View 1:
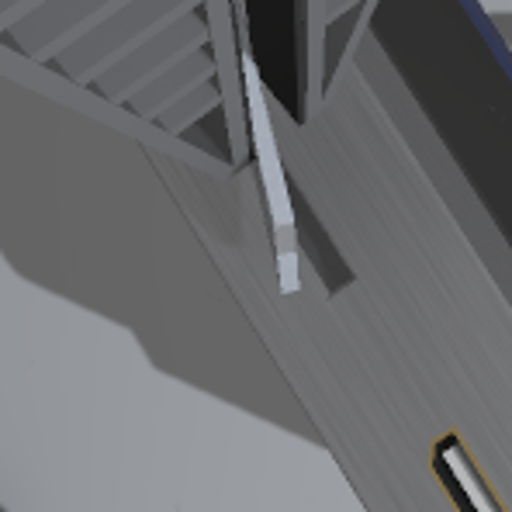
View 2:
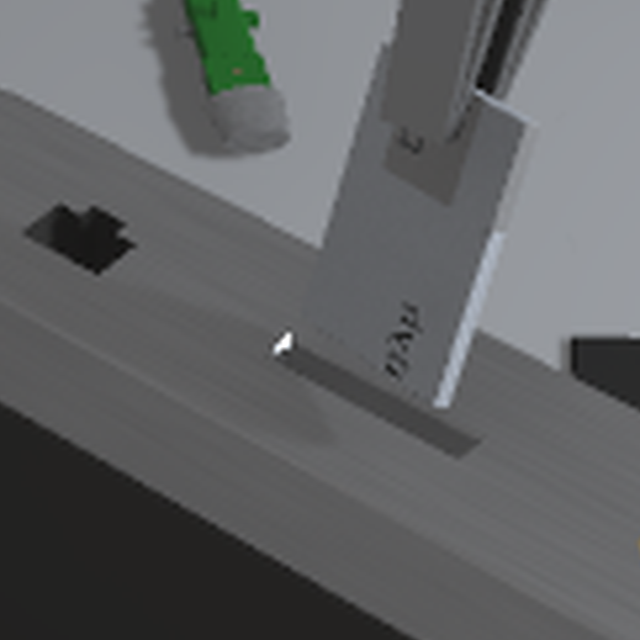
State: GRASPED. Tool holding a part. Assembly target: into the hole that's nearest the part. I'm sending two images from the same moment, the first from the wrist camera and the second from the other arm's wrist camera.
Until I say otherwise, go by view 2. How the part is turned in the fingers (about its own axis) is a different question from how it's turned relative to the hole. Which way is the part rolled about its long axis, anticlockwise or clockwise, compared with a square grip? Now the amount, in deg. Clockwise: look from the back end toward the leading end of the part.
25° clockwise

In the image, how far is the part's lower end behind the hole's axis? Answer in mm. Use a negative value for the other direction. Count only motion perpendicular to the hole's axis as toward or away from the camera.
0.2

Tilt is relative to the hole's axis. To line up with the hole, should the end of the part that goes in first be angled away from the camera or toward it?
away

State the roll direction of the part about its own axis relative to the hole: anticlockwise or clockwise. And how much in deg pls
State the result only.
18° clockwise

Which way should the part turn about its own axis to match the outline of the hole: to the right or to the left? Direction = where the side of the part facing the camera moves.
right

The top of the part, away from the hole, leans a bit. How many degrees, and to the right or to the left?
14° to the right

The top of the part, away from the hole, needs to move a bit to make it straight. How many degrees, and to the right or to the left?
14° to the left

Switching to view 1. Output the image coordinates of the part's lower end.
(267, 198)

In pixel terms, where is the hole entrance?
(286, 200)

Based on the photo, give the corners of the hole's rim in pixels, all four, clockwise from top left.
(221, 124), (244, 106), (351, 277), (328, 294)

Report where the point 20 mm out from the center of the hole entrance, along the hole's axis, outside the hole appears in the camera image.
(212, 202)

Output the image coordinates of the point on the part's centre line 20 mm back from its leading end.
(261, 147)

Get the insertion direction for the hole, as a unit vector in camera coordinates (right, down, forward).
[0.32, -0.12, 0.94]

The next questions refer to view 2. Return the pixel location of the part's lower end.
(372, 361)

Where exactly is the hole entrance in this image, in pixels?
(373, 395)

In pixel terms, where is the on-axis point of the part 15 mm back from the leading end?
(412, 233)

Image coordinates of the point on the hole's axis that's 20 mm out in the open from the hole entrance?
(379, 256)

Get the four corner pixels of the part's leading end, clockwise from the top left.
(299, 316), (313, 316), (448, 408), (433, 408)

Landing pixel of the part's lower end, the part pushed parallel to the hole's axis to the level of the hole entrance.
(370, 394)

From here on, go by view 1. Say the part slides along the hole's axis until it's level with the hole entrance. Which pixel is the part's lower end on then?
(284, 198)

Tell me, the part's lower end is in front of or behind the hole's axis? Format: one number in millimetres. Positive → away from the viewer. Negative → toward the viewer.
0.2

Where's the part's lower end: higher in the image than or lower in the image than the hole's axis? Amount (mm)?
0.3 mm higher

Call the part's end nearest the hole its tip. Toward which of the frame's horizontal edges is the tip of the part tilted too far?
Toward the bottom edge

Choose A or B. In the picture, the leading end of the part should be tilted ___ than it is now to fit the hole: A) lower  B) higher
B
